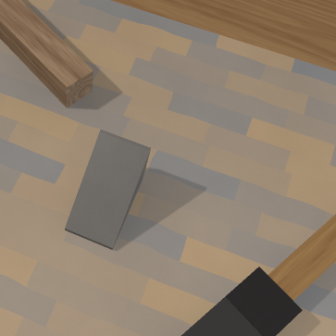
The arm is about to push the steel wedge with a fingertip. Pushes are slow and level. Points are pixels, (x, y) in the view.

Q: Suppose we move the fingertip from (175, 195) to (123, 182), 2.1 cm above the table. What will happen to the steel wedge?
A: It slides along with almost no turn.
